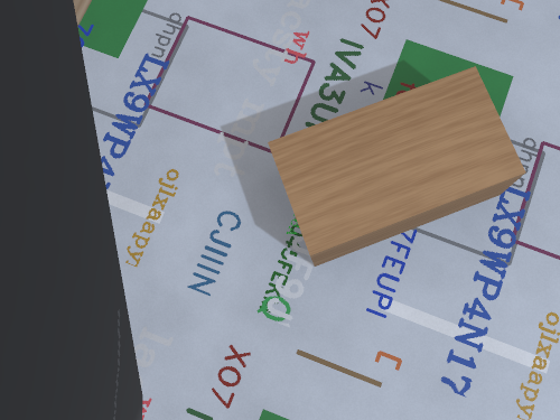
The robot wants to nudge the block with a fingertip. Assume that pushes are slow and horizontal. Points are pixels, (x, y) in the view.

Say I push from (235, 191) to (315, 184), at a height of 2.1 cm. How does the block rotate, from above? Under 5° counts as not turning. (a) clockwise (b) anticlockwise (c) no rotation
c
